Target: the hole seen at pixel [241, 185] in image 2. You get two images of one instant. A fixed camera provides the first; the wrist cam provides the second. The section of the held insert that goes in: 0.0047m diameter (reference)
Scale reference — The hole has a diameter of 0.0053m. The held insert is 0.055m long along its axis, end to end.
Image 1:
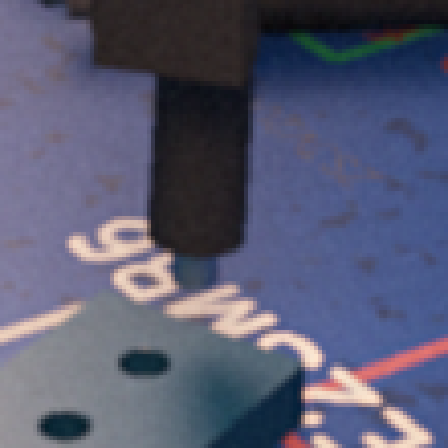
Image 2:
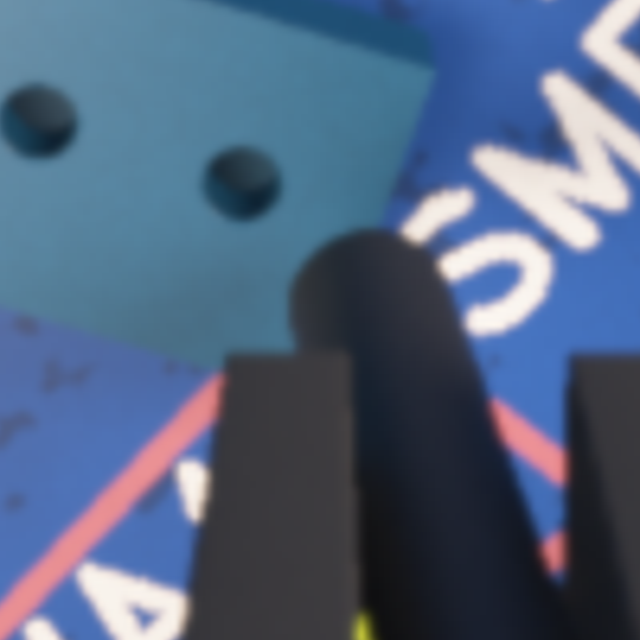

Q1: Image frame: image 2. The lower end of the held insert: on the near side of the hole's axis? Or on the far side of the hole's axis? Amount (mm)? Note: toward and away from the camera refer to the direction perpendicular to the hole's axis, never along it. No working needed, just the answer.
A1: Far side, 3.1 mm
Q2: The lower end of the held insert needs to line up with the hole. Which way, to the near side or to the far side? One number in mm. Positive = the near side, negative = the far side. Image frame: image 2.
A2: +3.1
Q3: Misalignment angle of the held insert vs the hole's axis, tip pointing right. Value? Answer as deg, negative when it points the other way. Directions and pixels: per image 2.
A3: -6
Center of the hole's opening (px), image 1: (144, 362)
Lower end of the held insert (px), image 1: (193, 281)
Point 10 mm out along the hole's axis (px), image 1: (144, 280)
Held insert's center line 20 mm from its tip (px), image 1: (203, 104)
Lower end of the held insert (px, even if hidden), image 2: (358, 267)
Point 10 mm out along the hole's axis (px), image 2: (237, 250)
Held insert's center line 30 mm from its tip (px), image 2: (436, 527)
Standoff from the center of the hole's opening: 5.9 mm
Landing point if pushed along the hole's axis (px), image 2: (356, 228)
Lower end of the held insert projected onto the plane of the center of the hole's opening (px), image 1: (192, 329)
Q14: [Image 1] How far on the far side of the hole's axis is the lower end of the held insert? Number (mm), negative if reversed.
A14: +6.5
